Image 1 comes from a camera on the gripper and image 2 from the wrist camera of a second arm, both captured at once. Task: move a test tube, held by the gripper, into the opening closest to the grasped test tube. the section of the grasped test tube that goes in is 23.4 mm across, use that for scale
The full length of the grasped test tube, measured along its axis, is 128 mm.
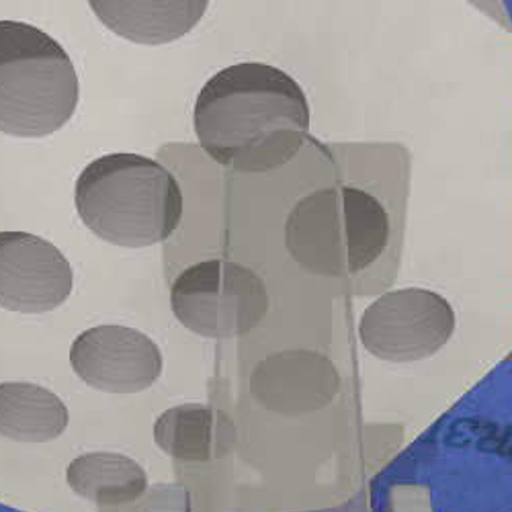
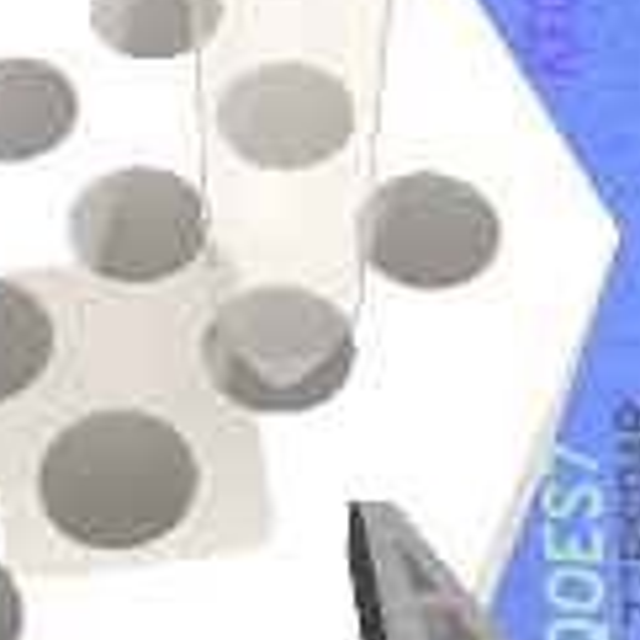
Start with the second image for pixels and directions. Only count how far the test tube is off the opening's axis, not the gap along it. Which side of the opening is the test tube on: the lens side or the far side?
the lens side

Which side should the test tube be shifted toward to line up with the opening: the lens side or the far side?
the far side

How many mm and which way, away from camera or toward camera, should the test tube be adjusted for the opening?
6.4 mm away from the camera.
